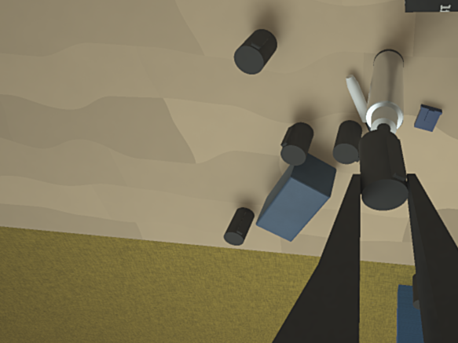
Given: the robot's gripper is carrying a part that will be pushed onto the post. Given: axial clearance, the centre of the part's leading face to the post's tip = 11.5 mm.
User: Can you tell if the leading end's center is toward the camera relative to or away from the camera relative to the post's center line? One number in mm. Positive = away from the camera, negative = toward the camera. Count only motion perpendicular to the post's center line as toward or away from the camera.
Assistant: -3.3
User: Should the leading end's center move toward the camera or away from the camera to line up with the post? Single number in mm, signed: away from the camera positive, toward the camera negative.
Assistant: 3.3
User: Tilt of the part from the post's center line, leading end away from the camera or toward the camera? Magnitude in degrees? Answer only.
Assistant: toward, 4°
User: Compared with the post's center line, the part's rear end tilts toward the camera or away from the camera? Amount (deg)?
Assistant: away, 4°
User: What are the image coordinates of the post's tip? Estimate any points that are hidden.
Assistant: (383, 136)
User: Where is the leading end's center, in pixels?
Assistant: (378, 144)
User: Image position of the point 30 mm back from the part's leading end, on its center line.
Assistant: (384, 191)
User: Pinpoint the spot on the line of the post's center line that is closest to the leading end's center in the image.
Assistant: (381, 150)
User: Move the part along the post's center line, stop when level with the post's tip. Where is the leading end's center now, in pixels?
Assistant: (380, 131)
